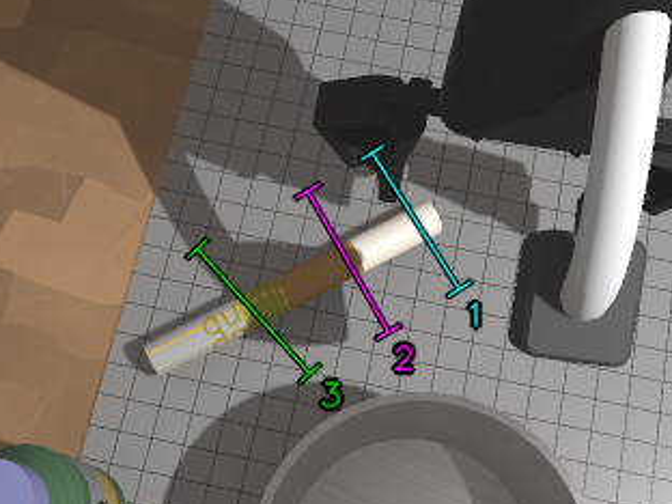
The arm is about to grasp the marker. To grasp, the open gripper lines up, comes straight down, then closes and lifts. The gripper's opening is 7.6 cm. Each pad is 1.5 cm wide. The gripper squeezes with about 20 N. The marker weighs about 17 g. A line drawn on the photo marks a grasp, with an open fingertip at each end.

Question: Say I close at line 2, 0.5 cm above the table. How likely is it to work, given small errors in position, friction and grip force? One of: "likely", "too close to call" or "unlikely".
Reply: likely
